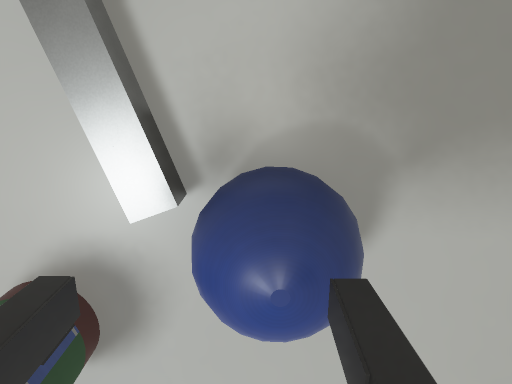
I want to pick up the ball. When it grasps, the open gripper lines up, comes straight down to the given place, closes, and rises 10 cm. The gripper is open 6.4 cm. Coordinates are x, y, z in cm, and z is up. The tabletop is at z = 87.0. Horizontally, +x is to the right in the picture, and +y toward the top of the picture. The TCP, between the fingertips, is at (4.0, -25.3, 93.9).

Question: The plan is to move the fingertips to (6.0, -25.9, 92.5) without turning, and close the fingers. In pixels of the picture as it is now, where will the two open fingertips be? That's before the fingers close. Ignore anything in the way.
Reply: (171, 286) and (386, 288)

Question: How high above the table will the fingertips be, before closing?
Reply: 5.5 cm

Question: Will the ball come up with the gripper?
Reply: No
